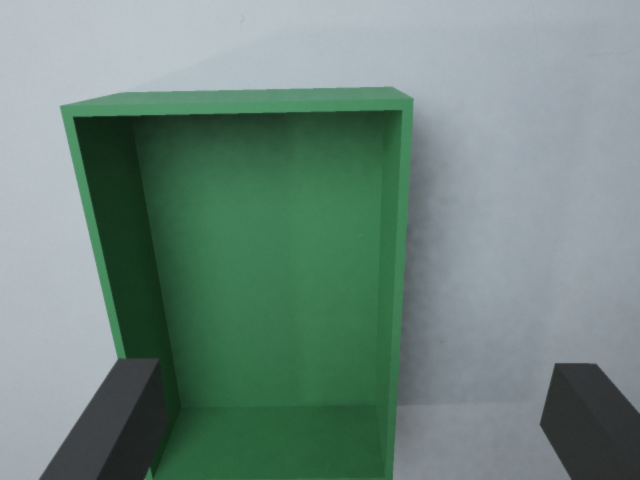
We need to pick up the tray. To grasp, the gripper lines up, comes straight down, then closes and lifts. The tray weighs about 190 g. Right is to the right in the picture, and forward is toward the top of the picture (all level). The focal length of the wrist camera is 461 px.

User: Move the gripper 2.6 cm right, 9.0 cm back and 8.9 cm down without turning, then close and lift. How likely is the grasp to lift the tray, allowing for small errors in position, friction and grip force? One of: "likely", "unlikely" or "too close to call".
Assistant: likely

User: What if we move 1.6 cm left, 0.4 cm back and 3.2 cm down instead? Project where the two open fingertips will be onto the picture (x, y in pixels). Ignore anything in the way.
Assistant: (151, 331) and (453, 334)
